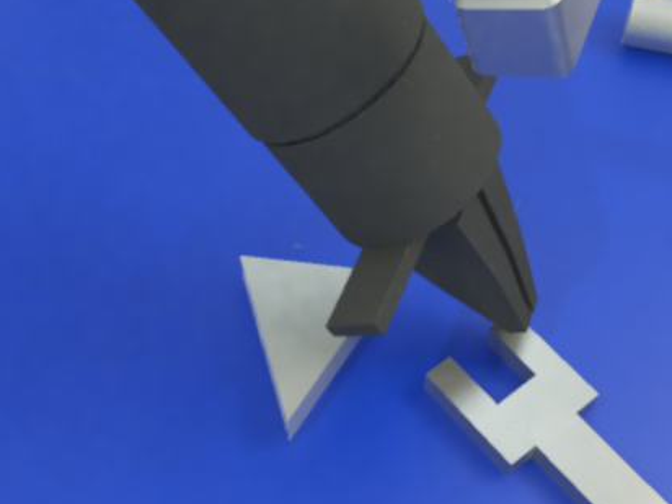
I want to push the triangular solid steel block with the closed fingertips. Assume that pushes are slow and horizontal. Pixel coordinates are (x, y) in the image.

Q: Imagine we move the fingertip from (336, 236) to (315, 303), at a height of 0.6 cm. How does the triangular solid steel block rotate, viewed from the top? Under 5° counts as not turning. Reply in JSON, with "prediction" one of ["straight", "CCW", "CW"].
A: {"prediction": "straight"}
